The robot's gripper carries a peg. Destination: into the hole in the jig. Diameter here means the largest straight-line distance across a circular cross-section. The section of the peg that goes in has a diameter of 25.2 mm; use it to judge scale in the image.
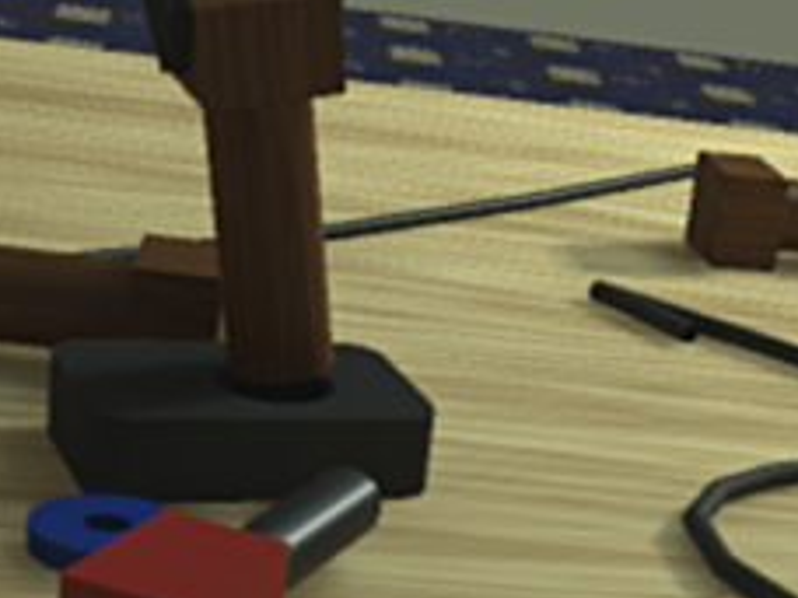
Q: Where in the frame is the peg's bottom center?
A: (281,362)

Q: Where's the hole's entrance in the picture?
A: (273,382)

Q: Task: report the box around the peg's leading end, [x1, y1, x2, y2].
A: [228, 341, 333, 384]

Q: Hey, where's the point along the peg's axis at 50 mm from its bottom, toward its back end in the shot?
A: (263,163)

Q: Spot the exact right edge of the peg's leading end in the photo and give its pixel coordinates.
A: (333,360)

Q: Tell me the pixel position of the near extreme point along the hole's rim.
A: (271,400)

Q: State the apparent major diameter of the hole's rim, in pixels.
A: 108 px

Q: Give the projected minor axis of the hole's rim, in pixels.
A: 34 px

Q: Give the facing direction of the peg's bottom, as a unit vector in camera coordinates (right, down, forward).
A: [0.00, 0.87, 0.50]

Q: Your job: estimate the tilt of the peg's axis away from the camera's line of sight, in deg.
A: 66.2°

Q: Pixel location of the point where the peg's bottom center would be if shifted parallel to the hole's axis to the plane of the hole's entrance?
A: (280,372)

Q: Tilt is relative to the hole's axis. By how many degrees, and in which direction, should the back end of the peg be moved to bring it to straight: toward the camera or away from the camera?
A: 5.9°, away from the camera

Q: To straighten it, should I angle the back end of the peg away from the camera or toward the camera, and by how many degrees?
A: Away from the camera, 5.9 degrees

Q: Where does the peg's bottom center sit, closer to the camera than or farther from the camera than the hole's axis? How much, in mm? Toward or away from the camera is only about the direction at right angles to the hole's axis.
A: Can't tell exactly from this view: probably between 4.0 mm farther and 15.0 mm farther. A closer look or another angle would help.

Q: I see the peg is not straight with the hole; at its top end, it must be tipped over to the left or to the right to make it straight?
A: It must be tipped to the right.

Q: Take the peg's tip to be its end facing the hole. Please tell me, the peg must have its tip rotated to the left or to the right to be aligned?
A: To the left.

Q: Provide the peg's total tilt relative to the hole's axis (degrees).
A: 11.2°

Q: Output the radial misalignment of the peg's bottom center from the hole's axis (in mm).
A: 8.2 mm
